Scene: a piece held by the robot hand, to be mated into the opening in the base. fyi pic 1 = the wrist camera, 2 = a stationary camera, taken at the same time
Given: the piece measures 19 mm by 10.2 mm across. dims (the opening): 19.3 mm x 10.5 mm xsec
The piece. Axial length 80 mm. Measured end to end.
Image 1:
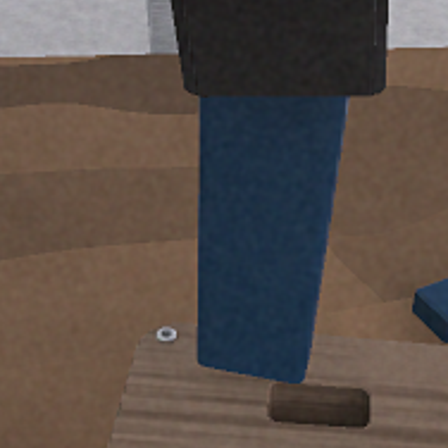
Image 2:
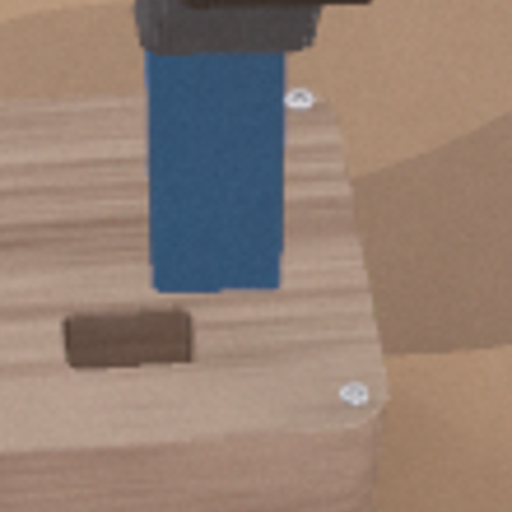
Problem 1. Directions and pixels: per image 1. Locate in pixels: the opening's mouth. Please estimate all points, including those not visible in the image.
(319, 403)

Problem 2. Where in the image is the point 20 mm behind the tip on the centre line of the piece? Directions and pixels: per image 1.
(262, 271)

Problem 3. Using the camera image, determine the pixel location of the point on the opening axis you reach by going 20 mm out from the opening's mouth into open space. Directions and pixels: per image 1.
(328, 325)

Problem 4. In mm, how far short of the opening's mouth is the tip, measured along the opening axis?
11.4 mm

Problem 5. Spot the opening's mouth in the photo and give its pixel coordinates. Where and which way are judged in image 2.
(130, 338)

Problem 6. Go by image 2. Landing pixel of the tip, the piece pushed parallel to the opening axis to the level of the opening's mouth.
(213, 324)

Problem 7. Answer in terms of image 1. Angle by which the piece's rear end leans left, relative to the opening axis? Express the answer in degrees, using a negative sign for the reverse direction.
-2

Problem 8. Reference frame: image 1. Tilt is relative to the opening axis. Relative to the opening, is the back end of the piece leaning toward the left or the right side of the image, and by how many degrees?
Toward the right side, 2 degrees

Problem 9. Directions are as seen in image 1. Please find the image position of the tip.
(254, 360)

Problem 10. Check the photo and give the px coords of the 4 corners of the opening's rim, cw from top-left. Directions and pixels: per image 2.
(62, 316), (191, 307), (199, 360), (68, 369)

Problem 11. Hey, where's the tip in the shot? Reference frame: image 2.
(216, 271)

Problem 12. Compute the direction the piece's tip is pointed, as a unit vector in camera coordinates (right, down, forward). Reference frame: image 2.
[0.03, 0.53, 0.85]

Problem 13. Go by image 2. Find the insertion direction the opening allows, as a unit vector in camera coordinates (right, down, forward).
[-0.01, 0.53, 0.85]

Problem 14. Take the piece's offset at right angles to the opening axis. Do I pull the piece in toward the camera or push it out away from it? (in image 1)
Push it out away from the camera, 1.3 mm.

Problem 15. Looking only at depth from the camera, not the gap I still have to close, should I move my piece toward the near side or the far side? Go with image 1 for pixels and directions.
Toward the far side.

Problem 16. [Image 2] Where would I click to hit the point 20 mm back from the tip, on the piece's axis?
(216, 172)

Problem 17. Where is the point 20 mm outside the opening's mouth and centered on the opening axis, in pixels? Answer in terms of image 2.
(133, 242)

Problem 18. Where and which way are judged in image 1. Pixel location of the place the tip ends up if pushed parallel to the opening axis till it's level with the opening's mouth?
(253, 403)

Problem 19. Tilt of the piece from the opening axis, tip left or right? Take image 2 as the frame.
right

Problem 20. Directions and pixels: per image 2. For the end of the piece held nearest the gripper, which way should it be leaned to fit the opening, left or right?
right

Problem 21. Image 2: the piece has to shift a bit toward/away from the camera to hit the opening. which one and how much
toward, 3.2 mm

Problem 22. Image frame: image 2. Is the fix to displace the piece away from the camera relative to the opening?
No
